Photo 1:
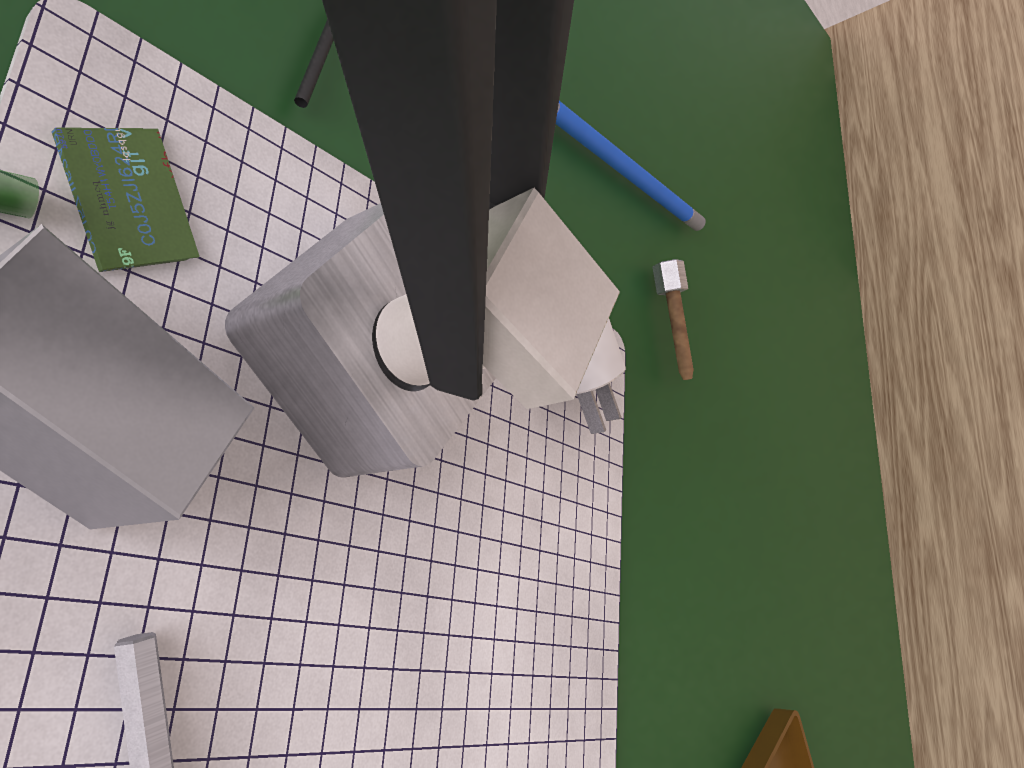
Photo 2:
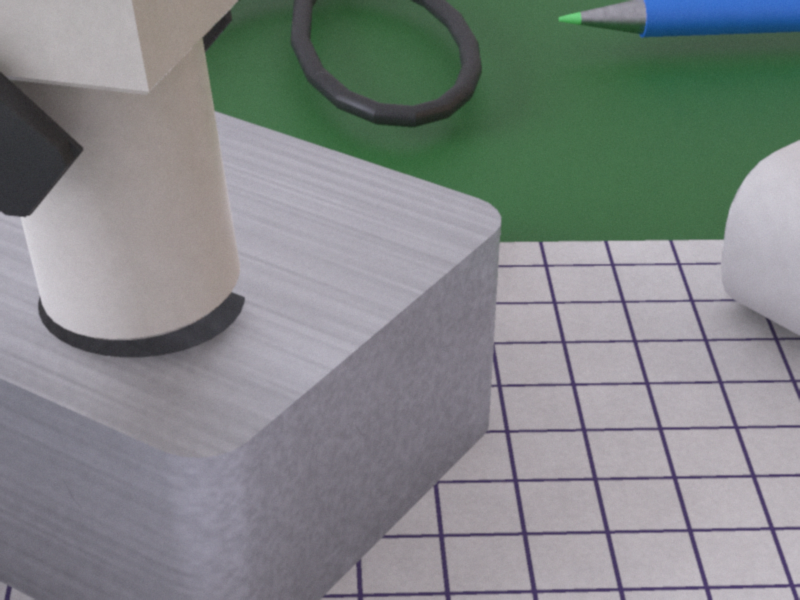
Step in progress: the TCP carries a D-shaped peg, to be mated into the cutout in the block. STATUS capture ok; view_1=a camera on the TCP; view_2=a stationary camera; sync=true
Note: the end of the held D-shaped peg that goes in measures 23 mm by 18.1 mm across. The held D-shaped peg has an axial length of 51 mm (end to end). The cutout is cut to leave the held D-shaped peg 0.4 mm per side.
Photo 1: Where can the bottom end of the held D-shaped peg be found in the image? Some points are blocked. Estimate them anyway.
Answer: [412, 341]

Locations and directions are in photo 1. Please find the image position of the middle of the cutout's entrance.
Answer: [408, 345]

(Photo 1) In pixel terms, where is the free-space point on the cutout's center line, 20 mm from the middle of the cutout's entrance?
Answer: [465, 329]

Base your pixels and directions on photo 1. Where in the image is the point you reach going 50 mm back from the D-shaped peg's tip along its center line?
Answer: [555, 292]

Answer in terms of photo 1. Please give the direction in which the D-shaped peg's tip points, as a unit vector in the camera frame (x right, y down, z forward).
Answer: [-0.69, 0.16, 0.71]

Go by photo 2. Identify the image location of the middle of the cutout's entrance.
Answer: [142, 298]

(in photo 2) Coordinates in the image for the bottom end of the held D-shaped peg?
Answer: [142, 284]

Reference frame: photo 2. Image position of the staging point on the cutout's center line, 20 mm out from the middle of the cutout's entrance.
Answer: [130, 145]

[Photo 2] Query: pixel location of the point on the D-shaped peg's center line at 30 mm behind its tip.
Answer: [93, 52]

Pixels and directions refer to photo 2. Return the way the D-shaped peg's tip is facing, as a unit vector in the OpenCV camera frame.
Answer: [0.08, 0.81, 0.57]

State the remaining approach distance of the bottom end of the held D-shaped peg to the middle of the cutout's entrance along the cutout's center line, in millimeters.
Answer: 1.3 mm

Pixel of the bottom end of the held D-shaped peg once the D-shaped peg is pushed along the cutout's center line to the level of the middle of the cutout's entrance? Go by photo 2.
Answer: [142, 294]

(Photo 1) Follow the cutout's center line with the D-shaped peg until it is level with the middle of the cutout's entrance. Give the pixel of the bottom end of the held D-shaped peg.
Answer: [408, 342]

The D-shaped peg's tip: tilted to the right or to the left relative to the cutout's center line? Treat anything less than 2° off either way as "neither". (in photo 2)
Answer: Right

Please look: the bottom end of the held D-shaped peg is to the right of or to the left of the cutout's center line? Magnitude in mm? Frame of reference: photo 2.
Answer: Right, 0.1 mm

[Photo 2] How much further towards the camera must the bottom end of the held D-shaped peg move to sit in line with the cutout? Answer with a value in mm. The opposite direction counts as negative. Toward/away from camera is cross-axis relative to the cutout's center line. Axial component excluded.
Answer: +0.8

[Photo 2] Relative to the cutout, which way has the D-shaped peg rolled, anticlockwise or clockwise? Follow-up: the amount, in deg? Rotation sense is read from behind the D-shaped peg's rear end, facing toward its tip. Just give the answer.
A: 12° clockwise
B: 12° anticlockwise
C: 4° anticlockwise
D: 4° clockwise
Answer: B

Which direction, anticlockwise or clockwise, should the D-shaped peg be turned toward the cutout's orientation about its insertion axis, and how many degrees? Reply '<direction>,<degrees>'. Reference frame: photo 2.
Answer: clockwise,12

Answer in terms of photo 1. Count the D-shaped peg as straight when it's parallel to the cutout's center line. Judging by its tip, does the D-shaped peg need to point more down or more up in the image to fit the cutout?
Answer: up

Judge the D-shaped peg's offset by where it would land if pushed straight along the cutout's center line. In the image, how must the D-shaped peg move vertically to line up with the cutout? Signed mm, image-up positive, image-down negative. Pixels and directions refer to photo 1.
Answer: -0.7 mm

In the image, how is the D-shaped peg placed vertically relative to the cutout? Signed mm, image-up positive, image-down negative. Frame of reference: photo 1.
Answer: +0.7 mm
